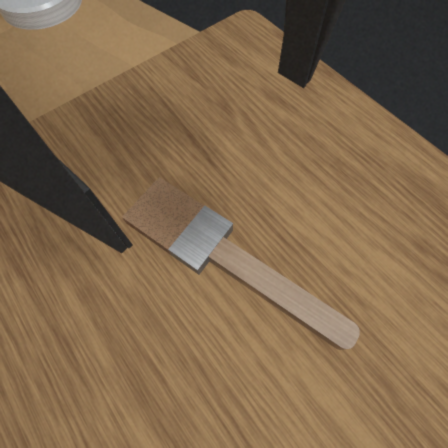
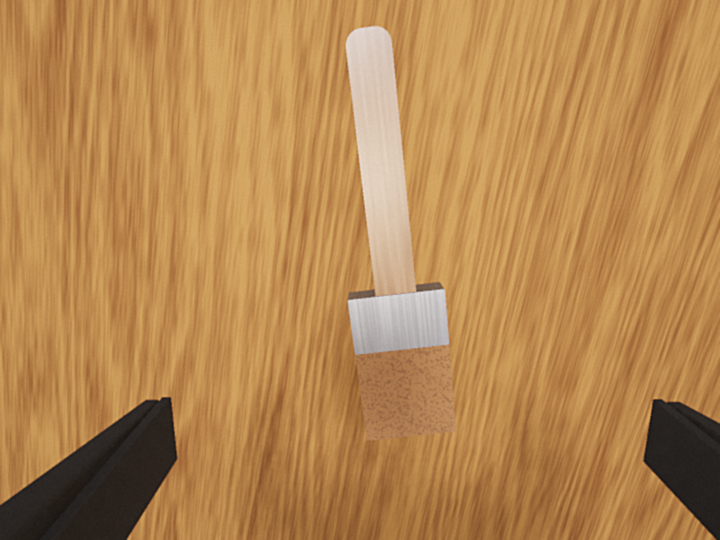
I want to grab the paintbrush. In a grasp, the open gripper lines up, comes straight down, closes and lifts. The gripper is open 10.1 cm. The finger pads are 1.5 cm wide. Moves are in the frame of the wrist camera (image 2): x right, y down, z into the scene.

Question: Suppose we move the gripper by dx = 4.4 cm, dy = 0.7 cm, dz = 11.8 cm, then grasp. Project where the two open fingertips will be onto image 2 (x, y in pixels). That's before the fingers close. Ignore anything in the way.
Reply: (368, 357) and (583, 357)

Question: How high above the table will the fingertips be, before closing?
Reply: 0.6 cm

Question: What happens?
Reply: A finger hits the paintbrush on the way in.

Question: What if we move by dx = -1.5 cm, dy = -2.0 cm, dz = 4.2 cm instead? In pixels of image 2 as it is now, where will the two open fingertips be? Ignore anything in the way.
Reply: (179, 315) and (510, 316)

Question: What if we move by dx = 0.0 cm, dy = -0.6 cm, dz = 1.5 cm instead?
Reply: (200, 384) and (607, 385)

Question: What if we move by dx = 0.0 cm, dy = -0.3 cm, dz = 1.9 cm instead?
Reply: (205, 390) and (599, 392)

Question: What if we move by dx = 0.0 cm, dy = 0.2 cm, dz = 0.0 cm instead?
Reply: (175, 437) and (646, 439)
